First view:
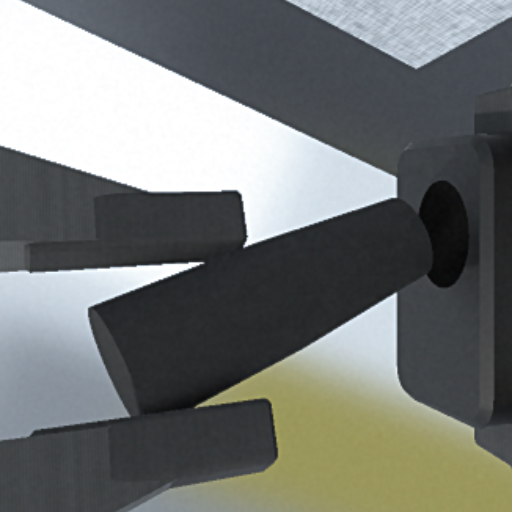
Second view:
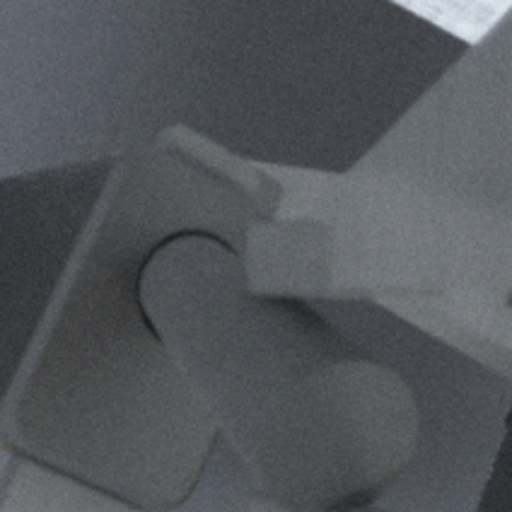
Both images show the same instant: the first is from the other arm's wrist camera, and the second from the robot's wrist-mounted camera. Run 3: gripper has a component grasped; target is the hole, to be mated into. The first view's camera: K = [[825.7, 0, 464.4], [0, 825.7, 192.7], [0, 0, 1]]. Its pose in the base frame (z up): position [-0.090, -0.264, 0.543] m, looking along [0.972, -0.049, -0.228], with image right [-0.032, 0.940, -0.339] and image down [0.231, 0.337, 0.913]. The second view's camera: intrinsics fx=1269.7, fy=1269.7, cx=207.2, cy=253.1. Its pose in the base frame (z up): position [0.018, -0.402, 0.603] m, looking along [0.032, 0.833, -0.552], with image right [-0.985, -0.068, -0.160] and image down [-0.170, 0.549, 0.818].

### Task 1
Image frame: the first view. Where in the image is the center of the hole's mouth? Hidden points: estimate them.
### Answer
(441, 234)

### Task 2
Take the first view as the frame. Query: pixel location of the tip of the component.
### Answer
(406, 237)

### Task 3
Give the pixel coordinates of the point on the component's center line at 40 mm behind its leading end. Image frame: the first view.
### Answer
(123, 367)

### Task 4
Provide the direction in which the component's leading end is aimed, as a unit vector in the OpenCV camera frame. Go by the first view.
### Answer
[0.77, -0.34, 0.54]

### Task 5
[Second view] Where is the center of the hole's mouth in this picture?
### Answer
(193, 291)

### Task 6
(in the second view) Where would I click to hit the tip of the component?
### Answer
(188, 284)

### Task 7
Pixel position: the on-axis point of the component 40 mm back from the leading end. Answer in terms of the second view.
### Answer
(336, 438)

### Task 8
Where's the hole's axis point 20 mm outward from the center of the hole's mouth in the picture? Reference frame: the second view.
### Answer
(275, 292)

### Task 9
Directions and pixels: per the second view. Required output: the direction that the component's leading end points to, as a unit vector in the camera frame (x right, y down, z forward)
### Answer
[-0.35, -0.32, 0.88]

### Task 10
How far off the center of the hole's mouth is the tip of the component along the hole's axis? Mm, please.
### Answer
4.0 mm

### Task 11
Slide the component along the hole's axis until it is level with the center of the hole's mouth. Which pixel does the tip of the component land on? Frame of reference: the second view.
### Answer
(173, 284)

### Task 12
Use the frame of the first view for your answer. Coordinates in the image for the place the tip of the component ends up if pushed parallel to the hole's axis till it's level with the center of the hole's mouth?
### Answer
(432, 236)

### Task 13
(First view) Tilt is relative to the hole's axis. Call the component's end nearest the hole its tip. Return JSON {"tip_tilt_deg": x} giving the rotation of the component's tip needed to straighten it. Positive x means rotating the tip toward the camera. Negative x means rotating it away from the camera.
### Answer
{"tip_tilt_deg": 3}

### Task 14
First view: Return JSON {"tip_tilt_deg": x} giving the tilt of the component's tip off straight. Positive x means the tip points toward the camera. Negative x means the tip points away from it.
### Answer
{"tip_tilt_deg": -3}

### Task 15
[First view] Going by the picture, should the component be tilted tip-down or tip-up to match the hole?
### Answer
tip-down

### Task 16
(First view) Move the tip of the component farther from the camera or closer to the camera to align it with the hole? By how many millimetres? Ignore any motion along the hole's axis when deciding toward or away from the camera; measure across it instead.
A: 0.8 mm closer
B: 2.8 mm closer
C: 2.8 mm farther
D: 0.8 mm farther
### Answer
B

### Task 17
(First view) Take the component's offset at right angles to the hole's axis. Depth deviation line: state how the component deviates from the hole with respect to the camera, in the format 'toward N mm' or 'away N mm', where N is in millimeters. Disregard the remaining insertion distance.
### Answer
away 2.8 mm
